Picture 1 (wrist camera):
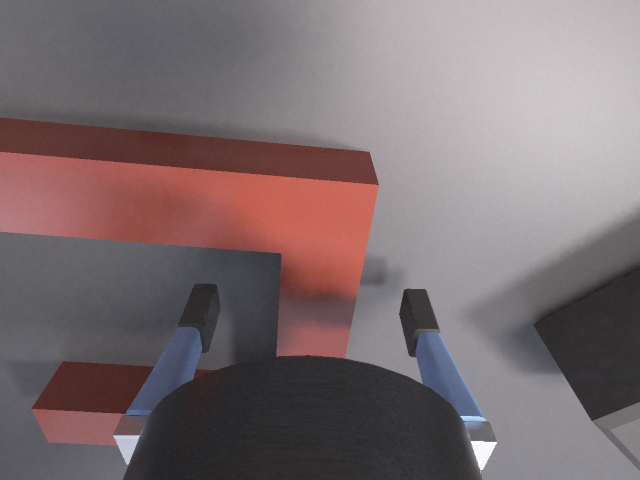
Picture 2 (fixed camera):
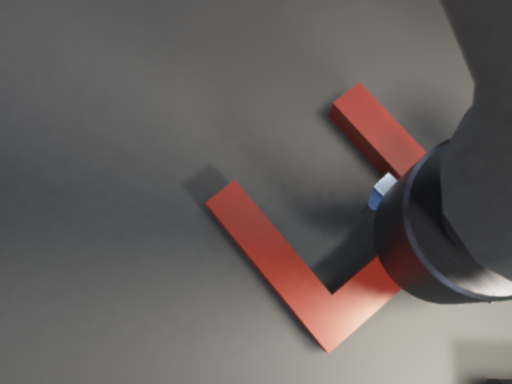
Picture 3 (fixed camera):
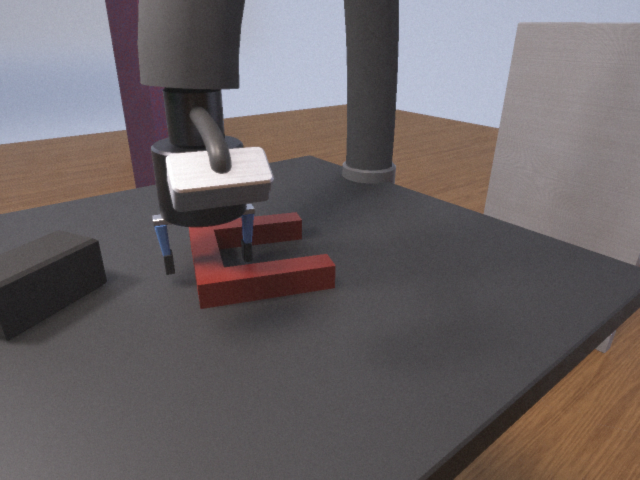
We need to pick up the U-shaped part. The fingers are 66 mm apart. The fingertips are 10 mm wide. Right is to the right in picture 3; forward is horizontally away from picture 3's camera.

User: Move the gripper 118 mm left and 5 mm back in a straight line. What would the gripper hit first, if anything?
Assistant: The U-shaped part
